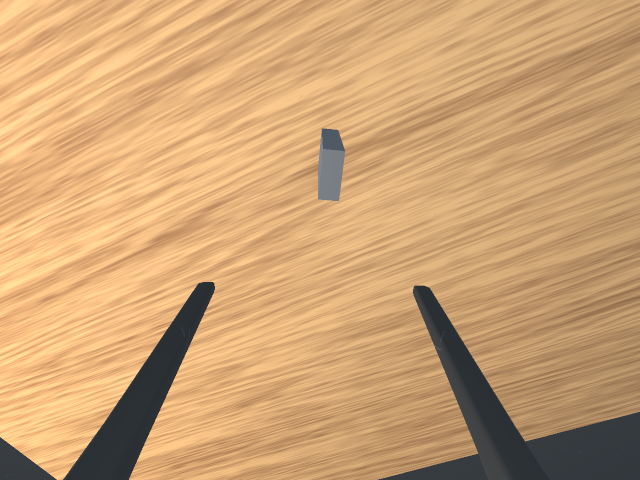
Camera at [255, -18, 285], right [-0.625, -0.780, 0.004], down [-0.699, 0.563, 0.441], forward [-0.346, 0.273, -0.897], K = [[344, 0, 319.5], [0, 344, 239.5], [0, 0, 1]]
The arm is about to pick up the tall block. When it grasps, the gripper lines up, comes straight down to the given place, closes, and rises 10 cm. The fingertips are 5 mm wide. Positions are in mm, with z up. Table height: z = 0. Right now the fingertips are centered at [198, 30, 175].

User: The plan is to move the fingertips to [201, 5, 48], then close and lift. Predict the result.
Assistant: It's held firmly, and lifts cleanly.

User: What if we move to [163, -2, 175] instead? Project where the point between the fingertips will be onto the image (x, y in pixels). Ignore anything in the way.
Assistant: [431, 302]

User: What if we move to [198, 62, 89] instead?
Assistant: [276, 238]

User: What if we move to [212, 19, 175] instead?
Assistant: [310, 246]

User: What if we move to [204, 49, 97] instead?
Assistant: [283, 223]
